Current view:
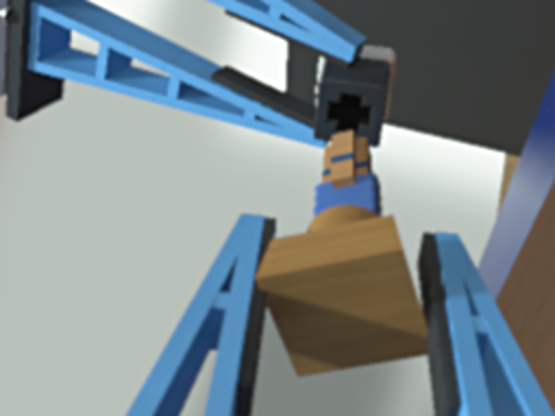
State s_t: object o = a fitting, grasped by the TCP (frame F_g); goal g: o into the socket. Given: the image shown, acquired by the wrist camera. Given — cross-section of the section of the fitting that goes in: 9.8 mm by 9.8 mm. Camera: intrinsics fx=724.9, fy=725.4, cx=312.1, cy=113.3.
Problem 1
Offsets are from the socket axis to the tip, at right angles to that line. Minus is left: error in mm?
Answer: 0.9 mm
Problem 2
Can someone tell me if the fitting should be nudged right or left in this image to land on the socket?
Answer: It should be nudged left.
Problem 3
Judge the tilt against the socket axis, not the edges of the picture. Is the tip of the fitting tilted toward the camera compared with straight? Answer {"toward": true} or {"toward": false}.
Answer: {"toward": true}
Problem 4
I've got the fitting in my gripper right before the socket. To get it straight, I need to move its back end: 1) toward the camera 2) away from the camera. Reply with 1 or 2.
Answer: 1
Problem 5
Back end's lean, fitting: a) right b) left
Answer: a
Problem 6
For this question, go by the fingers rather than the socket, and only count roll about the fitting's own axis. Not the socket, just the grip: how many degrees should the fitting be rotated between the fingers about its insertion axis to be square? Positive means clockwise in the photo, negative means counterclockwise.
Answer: 21°
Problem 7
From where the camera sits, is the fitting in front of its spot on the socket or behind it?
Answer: in front
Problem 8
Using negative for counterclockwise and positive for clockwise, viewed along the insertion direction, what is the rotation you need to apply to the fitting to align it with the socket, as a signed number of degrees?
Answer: +21°
